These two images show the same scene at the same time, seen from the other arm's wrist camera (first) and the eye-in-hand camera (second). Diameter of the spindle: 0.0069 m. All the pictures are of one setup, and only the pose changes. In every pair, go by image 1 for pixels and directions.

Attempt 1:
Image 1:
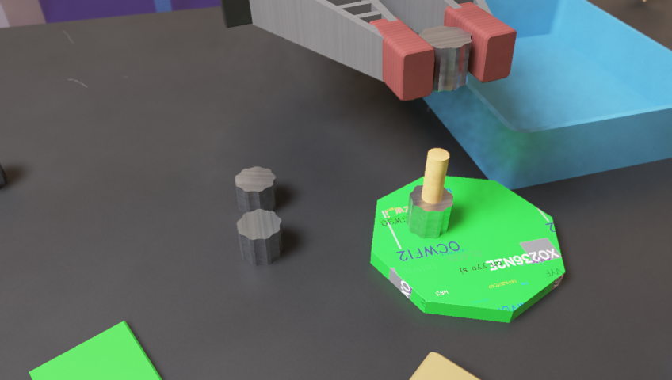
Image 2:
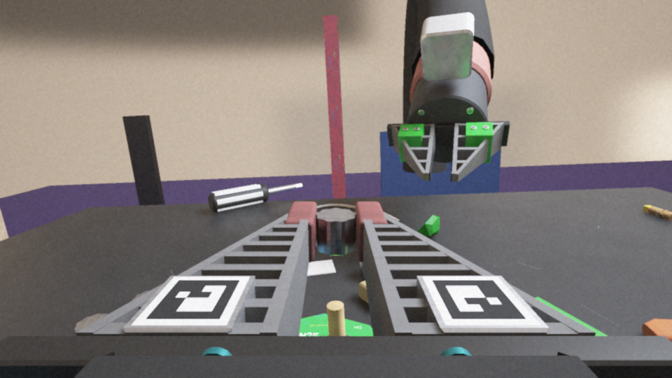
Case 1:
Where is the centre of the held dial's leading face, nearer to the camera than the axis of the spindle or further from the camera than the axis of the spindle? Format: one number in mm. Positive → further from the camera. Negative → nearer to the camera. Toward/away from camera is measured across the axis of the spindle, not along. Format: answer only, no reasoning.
1.2
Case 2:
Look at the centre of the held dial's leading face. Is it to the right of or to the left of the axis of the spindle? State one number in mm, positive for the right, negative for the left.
-2.8
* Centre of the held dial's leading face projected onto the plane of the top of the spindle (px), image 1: (430, 151)

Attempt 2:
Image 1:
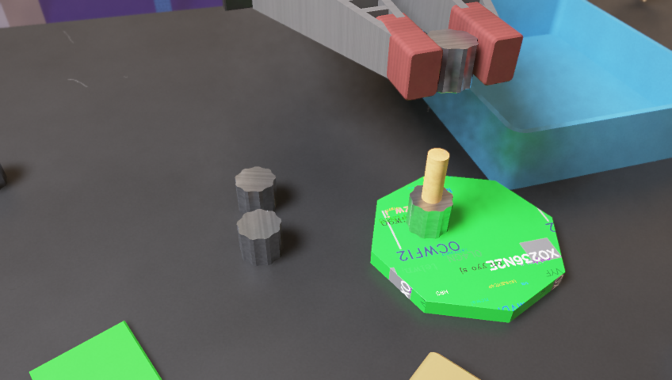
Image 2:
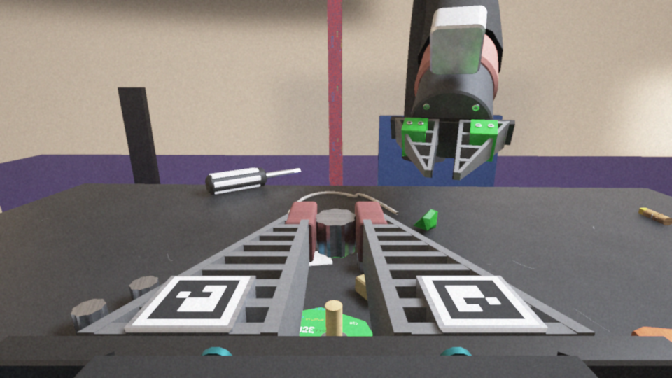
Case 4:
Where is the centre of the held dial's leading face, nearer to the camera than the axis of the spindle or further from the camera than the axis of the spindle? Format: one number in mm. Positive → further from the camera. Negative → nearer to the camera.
0.1
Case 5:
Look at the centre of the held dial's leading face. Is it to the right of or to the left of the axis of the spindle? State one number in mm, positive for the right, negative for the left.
-1.6
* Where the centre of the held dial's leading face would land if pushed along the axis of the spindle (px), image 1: (433, 153)

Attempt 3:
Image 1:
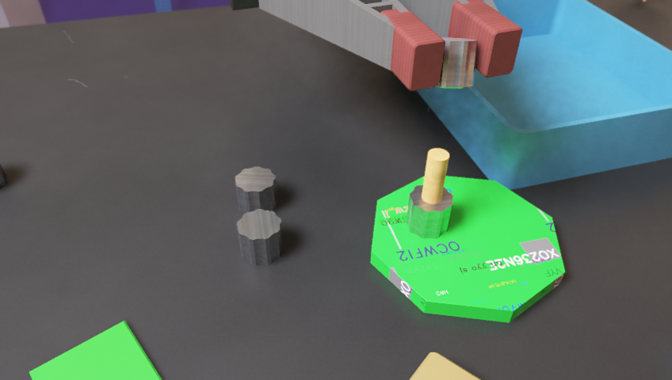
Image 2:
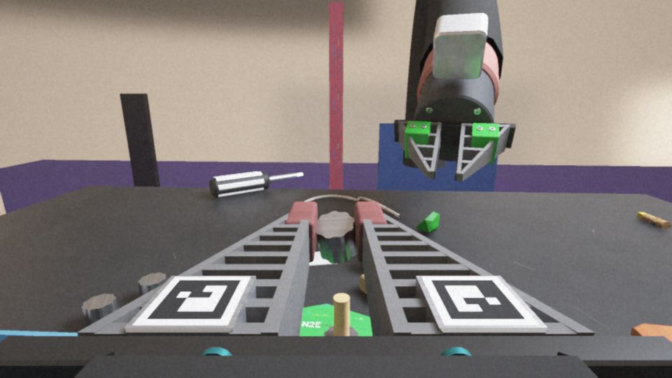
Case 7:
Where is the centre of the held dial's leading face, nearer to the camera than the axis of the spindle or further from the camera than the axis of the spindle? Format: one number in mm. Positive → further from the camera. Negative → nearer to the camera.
3.5
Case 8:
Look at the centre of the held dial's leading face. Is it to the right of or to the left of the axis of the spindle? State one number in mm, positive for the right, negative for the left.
-0.8
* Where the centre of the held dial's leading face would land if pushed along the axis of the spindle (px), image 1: (437, 148)
